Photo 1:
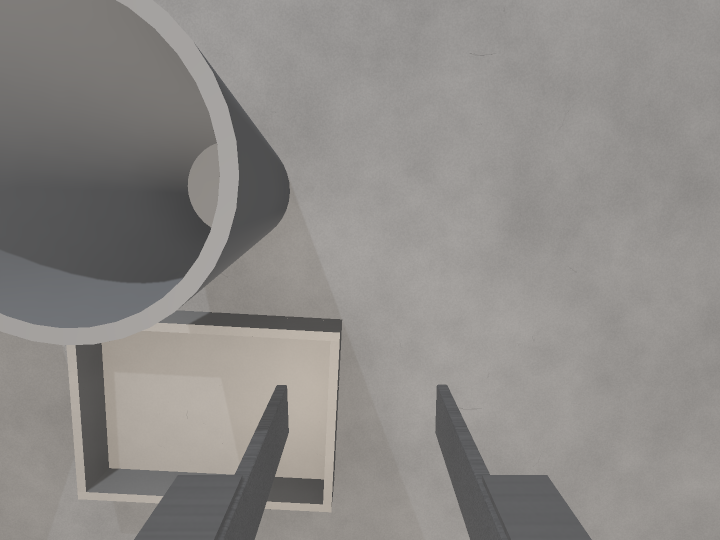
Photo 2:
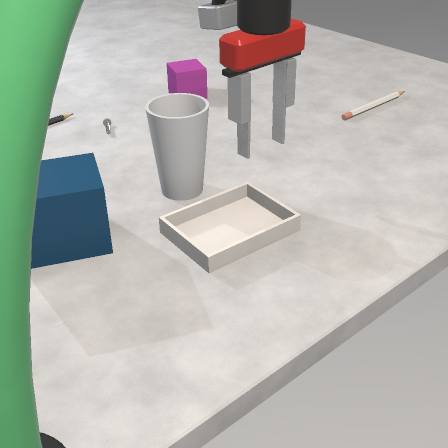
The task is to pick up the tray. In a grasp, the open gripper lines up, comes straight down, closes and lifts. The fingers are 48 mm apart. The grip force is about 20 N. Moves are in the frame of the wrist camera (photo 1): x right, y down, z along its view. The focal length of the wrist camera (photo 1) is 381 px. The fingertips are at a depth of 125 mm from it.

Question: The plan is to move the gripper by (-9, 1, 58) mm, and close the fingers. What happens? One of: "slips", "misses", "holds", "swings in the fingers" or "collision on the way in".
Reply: holds

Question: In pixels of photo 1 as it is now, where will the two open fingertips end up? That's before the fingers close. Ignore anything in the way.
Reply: (291, 367) and (392, 367)

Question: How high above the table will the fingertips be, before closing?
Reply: 5 mm

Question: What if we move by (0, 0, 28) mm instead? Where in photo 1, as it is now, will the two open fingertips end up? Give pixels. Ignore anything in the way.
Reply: (301, 382) and (421, 382)

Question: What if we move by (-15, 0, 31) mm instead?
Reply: (265, 380) and (383, 380)

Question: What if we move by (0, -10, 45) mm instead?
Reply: (307, 348) and (415, 347)

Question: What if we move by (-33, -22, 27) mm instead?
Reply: (219, 327) and (340, 327)

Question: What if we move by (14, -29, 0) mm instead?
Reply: (330, 318) and (477, 317)

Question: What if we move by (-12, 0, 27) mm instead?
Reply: (270, 384) and (390, 383)

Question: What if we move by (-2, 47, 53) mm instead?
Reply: (306, 466) and (409, 466)
